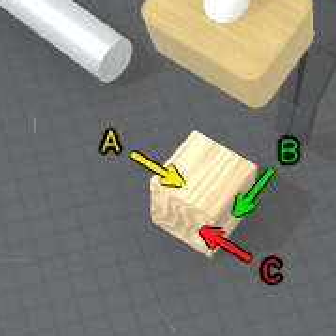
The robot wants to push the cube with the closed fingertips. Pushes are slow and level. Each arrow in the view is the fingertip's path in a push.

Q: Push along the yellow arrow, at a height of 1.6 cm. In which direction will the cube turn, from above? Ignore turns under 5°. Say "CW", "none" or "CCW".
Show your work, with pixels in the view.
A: The push goes from (133, 154) to (179, 182).
In the view, it goes mostly right.
The center of mass is at (202, 194).
The push's line passes through the center of mass.
Pushing right, through the center of mass, slides it with almost no turn.
Answer: none
